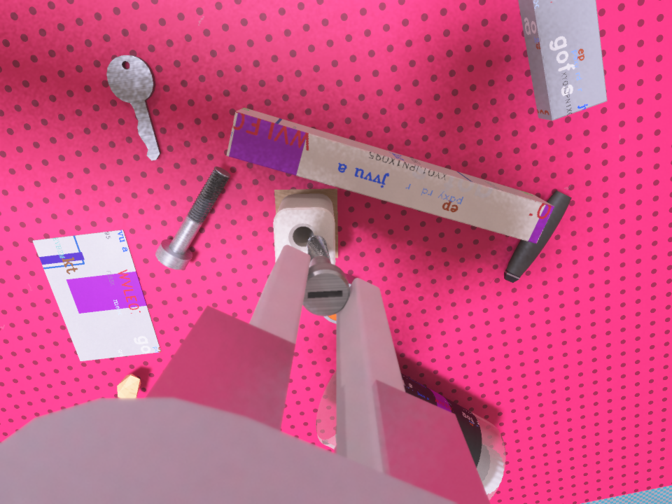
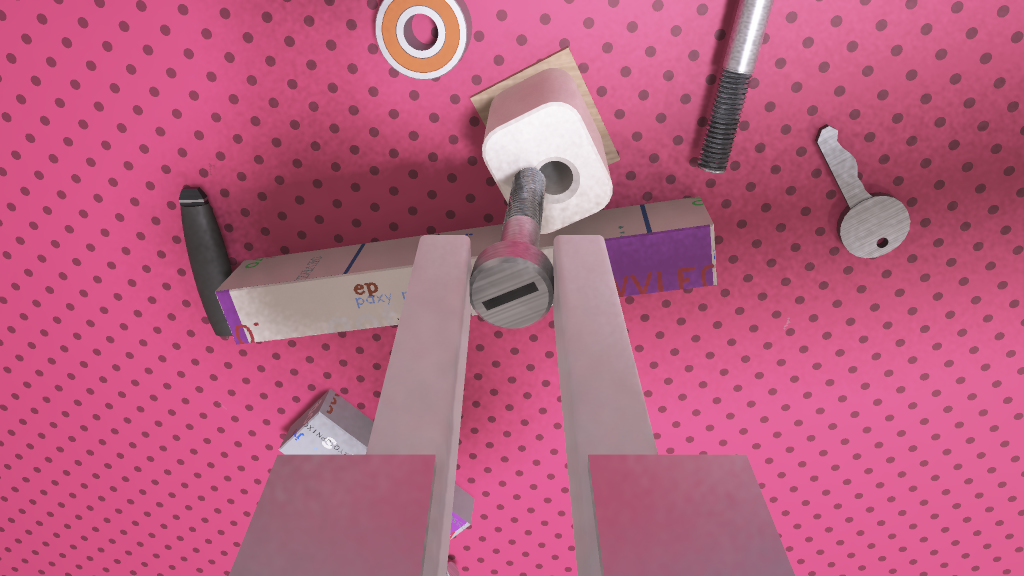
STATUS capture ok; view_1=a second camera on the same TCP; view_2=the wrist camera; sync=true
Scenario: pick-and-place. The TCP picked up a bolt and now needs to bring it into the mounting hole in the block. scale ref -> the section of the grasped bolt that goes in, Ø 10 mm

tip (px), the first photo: (316, 244)
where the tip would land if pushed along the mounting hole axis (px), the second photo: (529, 180)
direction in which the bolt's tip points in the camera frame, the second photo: [0.09, -0.52, 0.85]
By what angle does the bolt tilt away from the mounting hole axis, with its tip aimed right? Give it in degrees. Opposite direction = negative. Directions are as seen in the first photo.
-4
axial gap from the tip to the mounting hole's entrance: 0.8 mm
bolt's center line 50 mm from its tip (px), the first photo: (322, 281)
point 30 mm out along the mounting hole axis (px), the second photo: (557, 224)
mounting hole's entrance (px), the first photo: (303, 237)
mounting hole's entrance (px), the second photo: (554, 180)
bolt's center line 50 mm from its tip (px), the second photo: (515, 266)
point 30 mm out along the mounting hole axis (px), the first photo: (300, 256)
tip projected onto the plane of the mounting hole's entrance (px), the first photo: (316, 243)
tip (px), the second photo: (529, 182)
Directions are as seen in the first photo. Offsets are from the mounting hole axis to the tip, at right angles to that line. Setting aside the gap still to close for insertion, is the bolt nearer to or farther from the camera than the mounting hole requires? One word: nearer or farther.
farther
